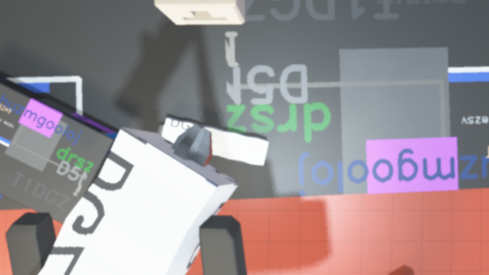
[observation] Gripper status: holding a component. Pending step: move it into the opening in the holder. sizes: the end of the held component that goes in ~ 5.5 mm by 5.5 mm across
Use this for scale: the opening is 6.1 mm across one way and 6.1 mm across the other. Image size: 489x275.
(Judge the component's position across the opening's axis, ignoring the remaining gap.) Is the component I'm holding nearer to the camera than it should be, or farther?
It's farther than it should be.

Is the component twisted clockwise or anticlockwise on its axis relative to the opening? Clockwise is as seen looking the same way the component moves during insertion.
Anticlockwise

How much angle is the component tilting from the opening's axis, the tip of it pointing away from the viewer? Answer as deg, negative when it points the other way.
-6.3

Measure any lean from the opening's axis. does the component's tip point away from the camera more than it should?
no
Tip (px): (202, 127)
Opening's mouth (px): (202, 16)
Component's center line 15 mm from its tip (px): (147, 219)
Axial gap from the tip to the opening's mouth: 1.54 cm
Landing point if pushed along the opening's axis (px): (203, 21)
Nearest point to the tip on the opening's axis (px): (201, 126)
